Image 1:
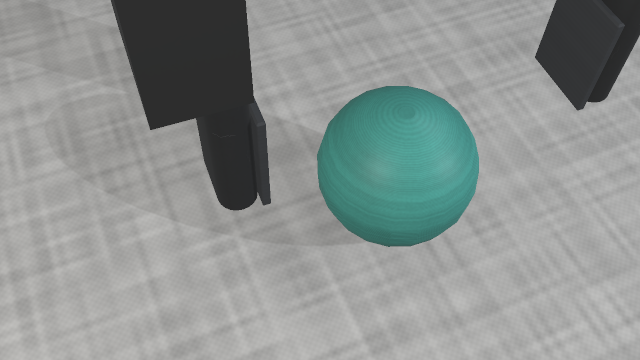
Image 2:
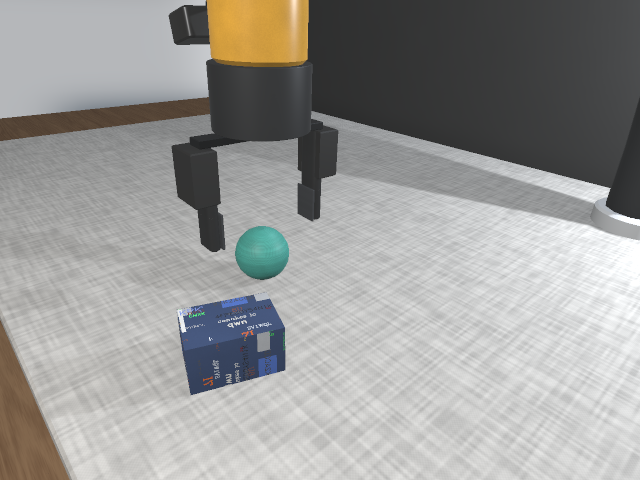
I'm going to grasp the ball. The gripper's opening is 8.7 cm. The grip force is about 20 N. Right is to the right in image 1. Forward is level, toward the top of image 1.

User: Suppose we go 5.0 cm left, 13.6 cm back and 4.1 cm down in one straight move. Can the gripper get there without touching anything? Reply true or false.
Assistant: false
